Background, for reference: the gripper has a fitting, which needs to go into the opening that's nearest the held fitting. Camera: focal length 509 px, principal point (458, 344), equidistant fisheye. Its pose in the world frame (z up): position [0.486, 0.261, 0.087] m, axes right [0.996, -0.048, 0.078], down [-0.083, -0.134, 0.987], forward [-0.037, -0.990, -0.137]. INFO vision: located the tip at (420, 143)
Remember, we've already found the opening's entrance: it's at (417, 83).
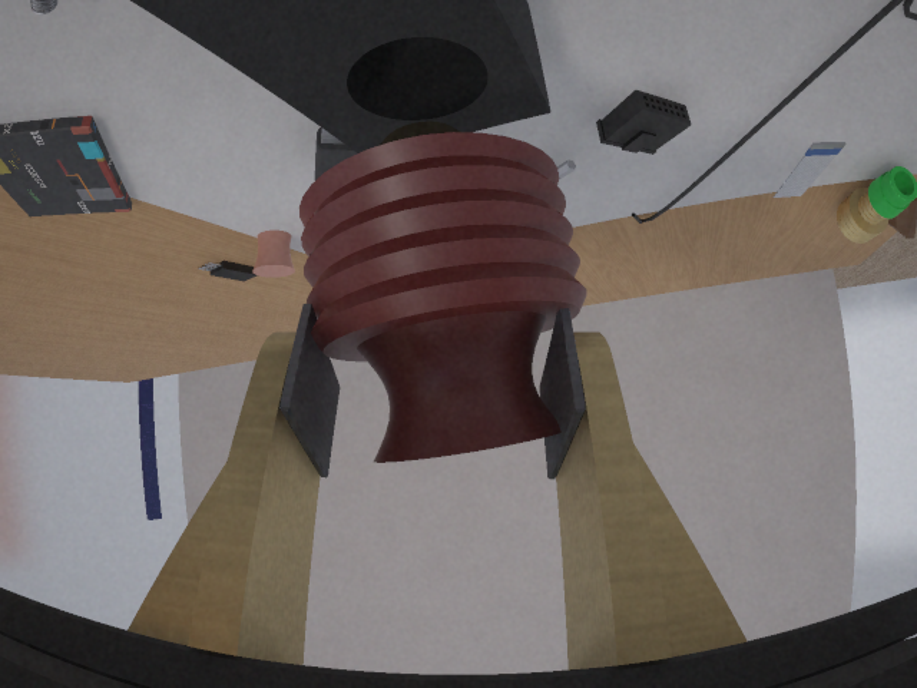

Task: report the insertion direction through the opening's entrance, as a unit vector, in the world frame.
[0.00, 0.00, -1.00]
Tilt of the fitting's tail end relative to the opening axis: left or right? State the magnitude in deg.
5° right
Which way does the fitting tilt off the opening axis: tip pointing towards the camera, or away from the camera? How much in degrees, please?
1° away
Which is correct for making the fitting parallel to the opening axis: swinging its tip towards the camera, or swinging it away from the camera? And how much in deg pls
1° towards
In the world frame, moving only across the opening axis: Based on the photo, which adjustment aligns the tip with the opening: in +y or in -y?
+y
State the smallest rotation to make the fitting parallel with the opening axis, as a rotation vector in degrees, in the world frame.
[1, -5, 0]
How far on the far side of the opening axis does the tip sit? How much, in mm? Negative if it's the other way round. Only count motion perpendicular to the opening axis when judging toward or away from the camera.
2.2
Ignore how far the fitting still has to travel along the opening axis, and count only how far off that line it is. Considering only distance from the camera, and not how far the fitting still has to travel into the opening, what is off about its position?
It is too far from the camera
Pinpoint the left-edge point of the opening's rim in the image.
(347, 89)
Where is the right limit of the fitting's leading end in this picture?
(459, 138)
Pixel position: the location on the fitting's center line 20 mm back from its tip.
(438, 255)
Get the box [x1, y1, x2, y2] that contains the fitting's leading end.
[381, 121, 459, 163]
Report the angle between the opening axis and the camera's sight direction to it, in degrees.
53
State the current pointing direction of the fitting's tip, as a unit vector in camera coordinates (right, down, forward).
[-0.16, -0.98, 0.15]
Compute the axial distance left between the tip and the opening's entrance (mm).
11.2
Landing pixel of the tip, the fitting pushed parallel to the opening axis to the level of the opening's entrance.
(417, 90)
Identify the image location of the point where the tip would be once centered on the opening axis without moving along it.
(420, 136)
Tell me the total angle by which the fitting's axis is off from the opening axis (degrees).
5
